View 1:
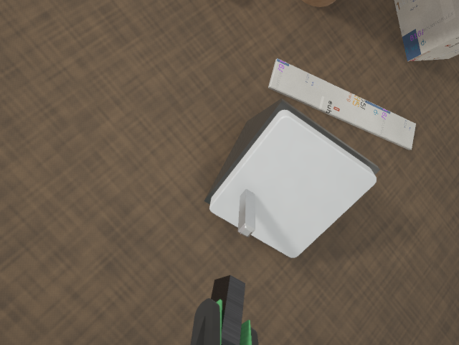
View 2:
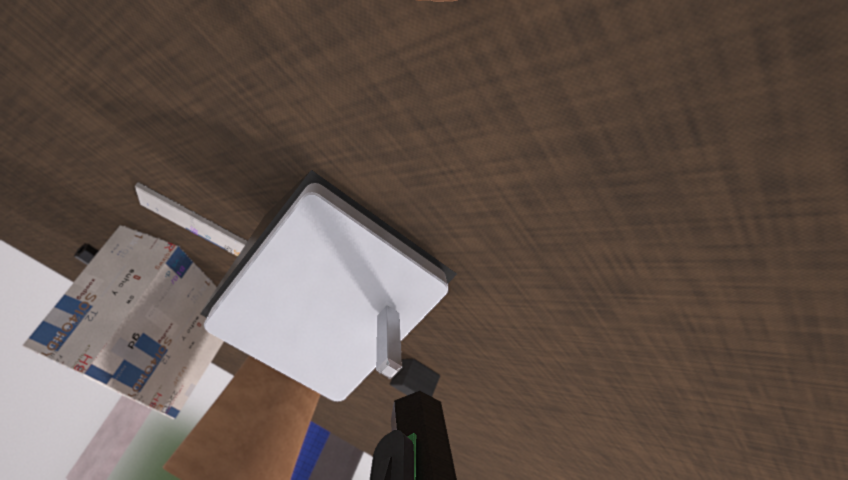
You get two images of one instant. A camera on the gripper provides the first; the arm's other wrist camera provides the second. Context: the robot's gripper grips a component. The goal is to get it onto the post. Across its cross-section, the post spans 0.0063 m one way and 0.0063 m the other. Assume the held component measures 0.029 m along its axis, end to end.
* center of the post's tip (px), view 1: [246, 232]
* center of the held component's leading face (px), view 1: [229, 287]
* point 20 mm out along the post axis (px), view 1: [245, 262]
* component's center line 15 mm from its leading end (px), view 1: [225, 317]
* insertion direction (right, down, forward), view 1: [0.06, -0.49, 0.87]
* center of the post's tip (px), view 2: [389, 371]
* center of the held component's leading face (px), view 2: [415, 410]
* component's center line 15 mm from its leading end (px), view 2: [422, 454]
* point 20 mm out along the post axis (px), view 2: [389, 416]
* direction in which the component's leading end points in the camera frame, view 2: [-0.12, -0.46, 0.88]
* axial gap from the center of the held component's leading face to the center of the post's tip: 26.1 mm
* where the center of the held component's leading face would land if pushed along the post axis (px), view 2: [411, 350]
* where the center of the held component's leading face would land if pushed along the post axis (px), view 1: [232, 245]

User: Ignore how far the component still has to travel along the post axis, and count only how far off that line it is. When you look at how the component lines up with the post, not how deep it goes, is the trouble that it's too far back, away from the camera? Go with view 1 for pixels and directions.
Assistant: Yes

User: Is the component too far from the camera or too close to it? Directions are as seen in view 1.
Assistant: Too far from the camera, by 8.9 mm.

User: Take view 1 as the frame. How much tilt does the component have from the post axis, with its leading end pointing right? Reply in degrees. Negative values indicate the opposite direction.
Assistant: 3.1

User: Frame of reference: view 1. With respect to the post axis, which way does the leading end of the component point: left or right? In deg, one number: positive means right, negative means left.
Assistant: 3.1

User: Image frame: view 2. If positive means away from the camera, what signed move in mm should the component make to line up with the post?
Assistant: +7.8 mm

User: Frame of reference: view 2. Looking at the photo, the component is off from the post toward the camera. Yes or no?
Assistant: Yes
